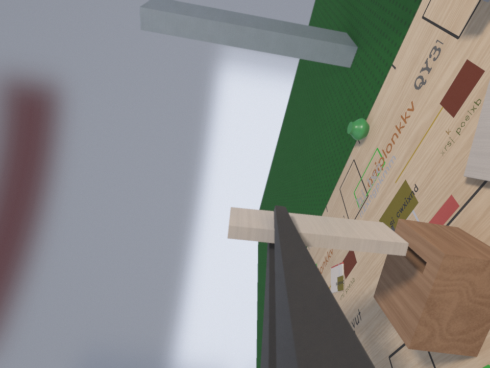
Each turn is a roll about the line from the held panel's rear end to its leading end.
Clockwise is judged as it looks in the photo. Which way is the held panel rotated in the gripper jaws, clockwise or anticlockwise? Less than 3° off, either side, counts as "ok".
Anticlockwise
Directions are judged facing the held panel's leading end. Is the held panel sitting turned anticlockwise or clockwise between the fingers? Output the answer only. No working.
Clockwise
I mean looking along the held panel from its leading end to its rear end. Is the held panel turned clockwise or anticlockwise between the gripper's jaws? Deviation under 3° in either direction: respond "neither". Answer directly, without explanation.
Clockwise
